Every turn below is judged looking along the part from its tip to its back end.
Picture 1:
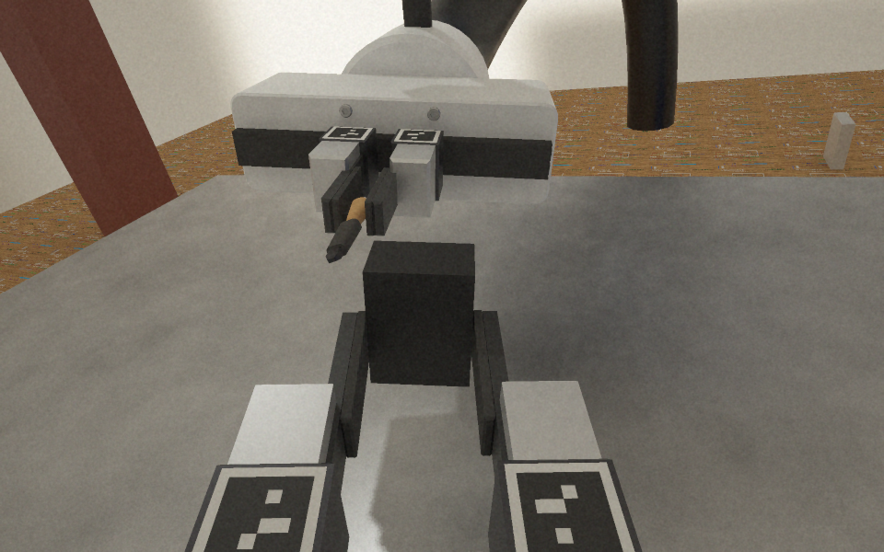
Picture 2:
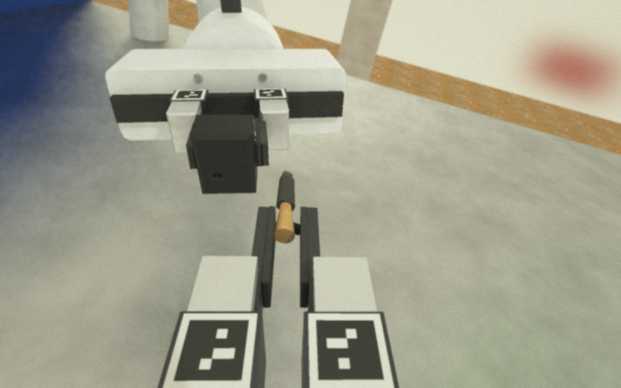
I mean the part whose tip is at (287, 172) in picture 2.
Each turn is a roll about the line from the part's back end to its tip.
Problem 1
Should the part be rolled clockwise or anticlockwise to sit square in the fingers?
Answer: clockwise
